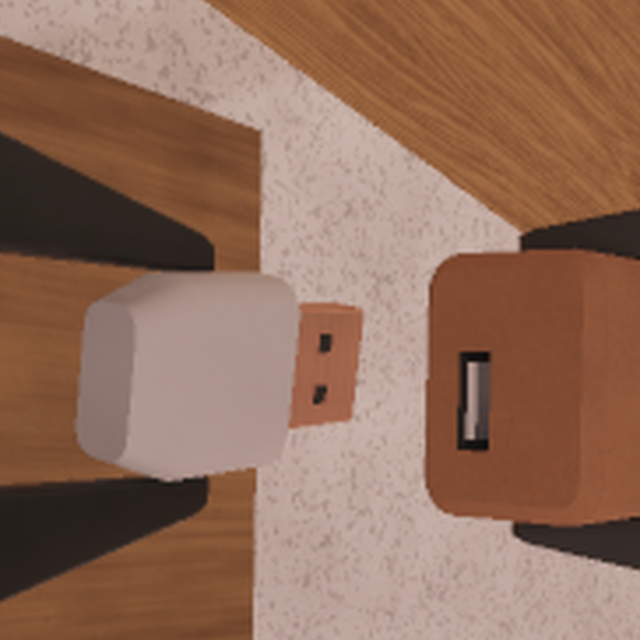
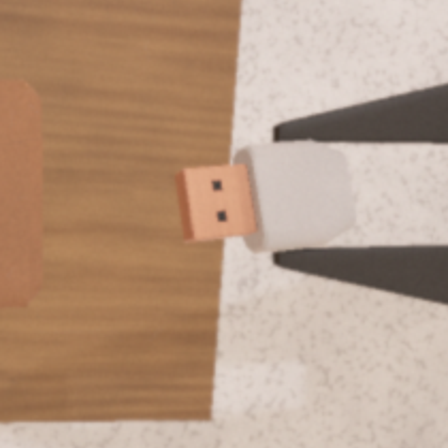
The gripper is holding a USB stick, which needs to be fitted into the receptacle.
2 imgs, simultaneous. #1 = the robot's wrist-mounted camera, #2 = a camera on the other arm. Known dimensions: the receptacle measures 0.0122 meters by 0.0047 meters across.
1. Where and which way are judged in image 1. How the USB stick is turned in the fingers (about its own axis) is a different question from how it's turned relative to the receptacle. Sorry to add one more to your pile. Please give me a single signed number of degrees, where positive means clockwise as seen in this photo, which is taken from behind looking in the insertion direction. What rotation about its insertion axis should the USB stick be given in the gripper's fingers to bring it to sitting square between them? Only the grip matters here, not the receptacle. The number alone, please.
-11
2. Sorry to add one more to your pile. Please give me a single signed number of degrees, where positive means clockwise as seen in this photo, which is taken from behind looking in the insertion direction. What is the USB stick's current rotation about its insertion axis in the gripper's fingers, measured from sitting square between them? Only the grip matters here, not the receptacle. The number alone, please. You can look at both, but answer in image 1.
11
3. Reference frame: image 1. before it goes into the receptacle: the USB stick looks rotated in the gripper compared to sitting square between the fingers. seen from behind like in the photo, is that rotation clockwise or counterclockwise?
clockwise
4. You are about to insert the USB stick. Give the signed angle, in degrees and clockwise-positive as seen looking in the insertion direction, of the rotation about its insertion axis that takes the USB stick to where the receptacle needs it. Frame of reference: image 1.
-11°
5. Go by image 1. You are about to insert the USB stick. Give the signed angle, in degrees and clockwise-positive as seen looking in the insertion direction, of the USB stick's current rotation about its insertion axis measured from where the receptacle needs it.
+11°
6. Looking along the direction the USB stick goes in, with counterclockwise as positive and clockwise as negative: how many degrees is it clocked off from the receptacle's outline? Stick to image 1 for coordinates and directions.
-11°
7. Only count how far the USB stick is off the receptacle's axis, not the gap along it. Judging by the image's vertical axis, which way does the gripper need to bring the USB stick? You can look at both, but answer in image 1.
Down
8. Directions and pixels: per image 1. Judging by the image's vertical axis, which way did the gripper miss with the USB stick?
Up
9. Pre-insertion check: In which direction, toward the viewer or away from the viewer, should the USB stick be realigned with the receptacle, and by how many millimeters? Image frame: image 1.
Away from the viewer, 1.5 mm
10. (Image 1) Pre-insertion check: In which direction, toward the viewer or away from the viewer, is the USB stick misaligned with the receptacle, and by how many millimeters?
Toward the viewer, 1.5 mm
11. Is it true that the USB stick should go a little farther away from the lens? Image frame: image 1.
Yes
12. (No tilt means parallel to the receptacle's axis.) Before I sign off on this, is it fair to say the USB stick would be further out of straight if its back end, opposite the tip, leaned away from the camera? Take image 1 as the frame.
Yes
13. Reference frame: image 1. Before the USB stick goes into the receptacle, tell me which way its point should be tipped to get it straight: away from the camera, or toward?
Away
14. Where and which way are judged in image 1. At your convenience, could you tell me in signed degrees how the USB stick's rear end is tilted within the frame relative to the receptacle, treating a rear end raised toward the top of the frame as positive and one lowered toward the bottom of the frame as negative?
-5°
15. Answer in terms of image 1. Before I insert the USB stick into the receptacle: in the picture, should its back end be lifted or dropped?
Lifted
